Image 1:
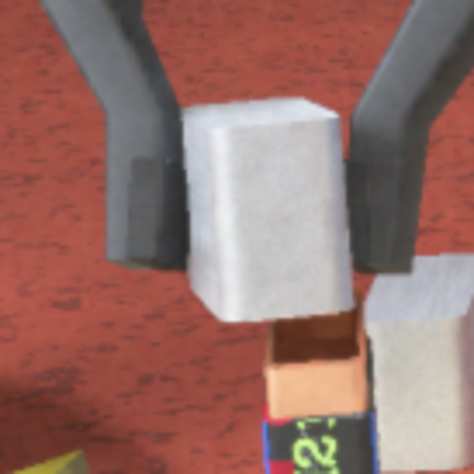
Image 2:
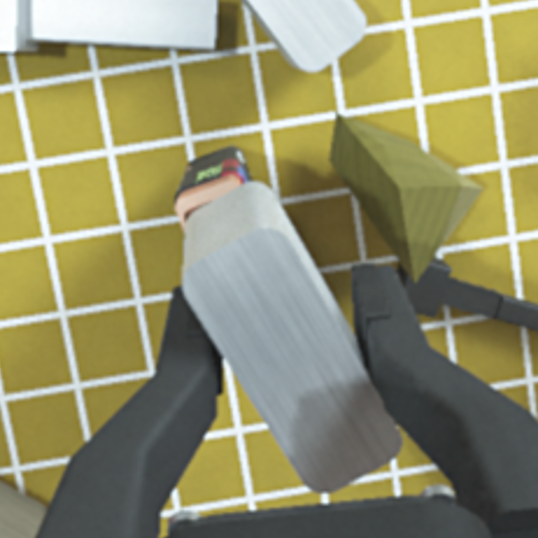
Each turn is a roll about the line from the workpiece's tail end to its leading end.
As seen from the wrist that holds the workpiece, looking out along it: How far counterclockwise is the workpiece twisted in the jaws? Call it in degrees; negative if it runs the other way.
23.3
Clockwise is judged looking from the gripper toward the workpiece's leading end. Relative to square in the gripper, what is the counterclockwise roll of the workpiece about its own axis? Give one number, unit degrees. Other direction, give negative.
23.3
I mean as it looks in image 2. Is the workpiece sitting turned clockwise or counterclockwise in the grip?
counterclockwise
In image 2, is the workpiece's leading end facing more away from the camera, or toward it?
away
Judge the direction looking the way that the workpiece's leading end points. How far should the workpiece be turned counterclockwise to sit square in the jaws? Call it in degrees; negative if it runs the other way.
-23.3
